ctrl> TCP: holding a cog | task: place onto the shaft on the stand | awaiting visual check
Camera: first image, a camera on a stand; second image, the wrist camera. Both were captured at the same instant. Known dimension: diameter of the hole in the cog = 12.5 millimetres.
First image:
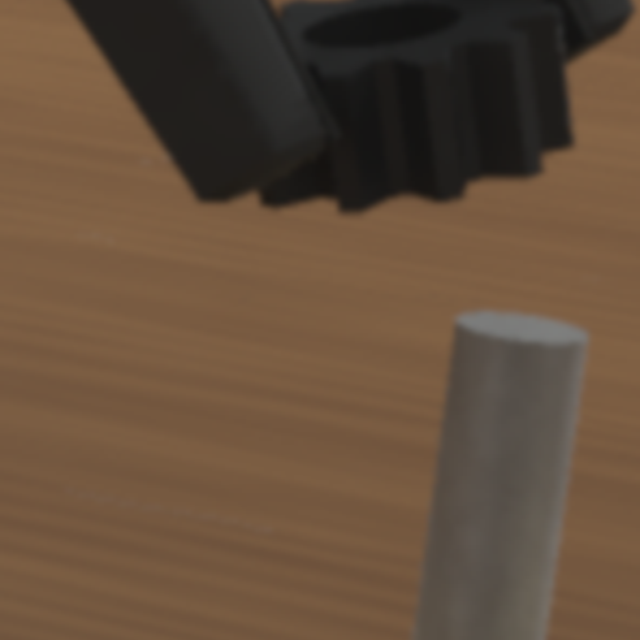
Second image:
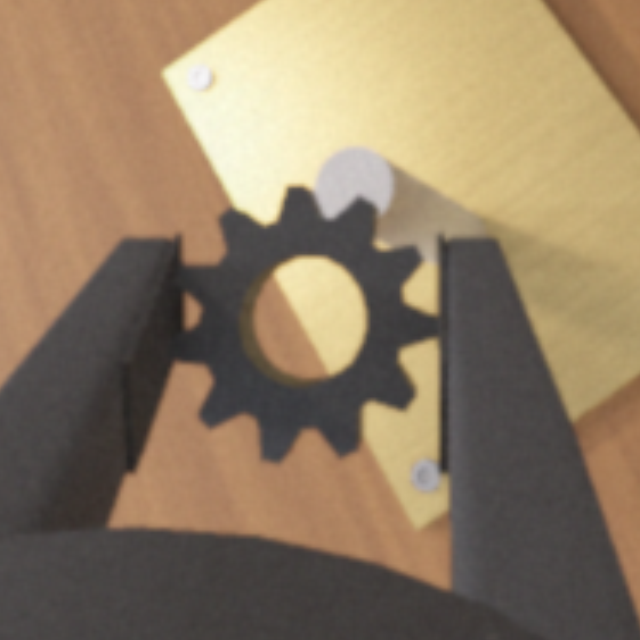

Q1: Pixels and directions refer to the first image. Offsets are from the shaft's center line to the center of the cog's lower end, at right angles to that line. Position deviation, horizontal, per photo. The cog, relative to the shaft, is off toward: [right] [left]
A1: Left
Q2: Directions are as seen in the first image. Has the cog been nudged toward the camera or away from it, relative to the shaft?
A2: Away from it
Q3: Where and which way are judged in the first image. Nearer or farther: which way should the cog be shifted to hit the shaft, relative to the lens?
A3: Nearer
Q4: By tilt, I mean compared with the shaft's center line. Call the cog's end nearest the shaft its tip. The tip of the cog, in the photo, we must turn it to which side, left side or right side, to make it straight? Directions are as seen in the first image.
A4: left
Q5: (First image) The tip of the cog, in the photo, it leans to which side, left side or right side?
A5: right
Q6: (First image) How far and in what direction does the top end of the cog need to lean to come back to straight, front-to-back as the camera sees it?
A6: 7.8° away from the camera
